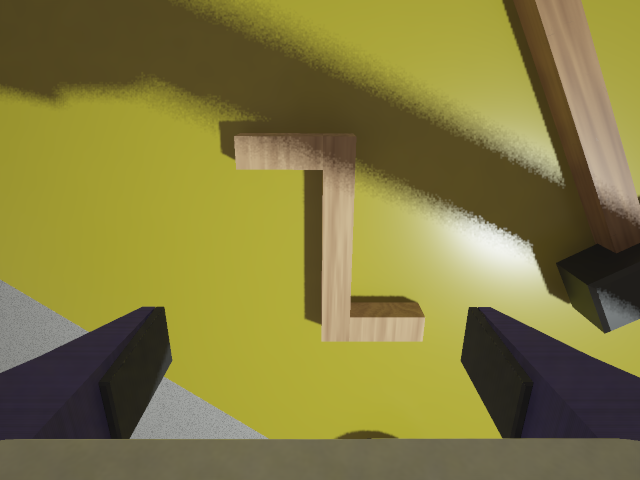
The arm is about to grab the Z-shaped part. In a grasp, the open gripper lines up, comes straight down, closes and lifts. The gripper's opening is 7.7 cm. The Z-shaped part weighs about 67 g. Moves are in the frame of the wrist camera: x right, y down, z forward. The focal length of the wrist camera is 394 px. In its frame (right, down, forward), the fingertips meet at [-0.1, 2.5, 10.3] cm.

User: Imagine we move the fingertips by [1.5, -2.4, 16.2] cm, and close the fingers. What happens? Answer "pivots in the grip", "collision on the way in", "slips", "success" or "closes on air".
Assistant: success

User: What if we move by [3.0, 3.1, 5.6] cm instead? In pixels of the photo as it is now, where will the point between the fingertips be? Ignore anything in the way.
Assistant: [392, 379]

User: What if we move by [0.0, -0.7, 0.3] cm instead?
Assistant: [316, 306]

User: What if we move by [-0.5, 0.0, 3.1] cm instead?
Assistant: [302, 312]

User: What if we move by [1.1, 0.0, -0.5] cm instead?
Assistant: [362, 338]

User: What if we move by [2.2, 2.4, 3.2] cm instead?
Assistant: [381, 382]

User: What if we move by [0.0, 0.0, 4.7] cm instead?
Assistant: [317, 304]

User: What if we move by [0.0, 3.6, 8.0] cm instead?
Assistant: [318, 370]

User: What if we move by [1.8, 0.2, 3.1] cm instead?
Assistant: [371, 319]
